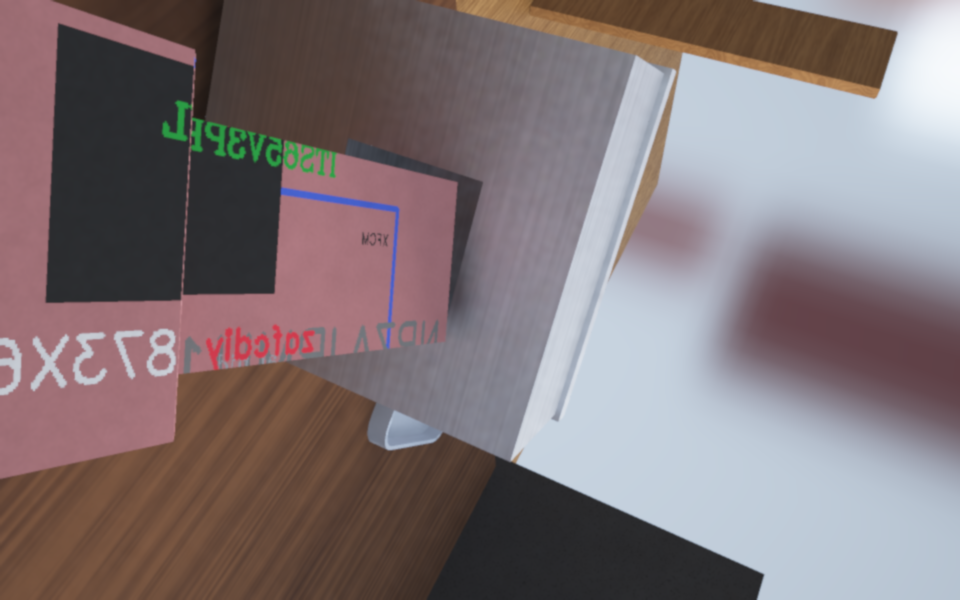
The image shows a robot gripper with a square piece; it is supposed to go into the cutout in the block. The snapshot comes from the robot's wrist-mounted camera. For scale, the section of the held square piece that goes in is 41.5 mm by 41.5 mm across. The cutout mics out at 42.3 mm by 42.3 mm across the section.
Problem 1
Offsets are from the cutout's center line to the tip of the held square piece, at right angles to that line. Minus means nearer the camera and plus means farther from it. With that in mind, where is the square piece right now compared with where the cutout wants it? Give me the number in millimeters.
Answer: +1.0 mm
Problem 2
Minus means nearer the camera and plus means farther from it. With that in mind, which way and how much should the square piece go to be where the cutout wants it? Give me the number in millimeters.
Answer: -1.0 mm
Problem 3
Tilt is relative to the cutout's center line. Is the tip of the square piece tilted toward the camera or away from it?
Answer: toward
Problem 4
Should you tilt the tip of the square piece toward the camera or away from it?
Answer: away
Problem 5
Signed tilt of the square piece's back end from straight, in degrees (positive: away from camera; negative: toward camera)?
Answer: +4.5°
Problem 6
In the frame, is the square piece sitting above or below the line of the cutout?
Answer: Below
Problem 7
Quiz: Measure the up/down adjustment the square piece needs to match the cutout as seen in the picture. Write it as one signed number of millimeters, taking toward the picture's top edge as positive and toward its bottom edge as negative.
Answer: +5.9 mm
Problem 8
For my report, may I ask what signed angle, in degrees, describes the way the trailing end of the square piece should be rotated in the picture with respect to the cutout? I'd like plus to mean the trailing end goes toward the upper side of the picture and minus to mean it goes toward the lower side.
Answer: -9.6°
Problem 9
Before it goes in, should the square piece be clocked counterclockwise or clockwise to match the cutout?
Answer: clockwise
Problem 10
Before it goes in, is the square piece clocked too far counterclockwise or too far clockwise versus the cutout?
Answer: counterclockwise
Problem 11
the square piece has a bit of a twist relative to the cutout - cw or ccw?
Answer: ccw
